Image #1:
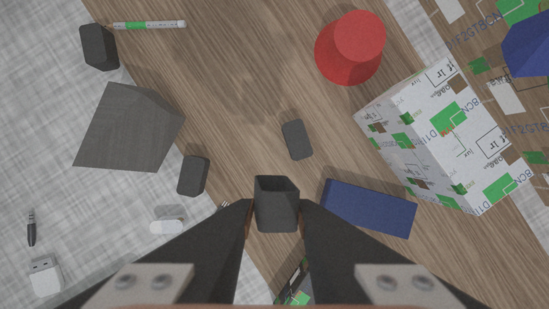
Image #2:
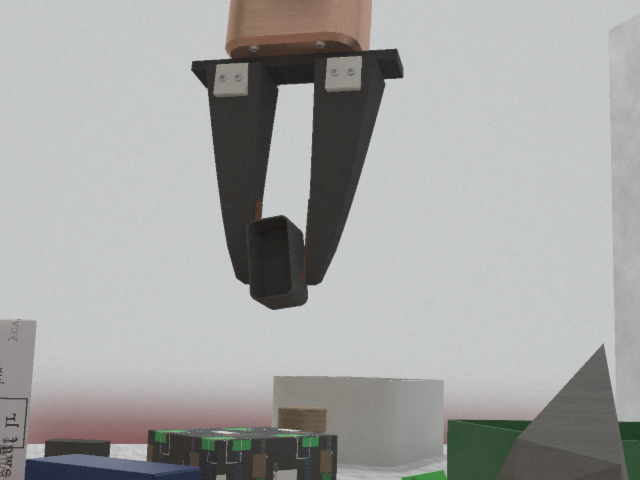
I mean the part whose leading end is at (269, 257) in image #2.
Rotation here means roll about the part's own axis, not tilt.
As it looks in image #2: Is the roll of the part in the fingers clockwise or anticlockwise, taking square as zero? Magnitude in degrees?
Anticlockwise, 9 degrees
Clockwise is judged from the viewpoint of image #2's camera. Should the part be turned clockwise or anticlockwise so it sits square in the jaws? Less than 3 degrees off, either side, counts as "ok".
Clockwise
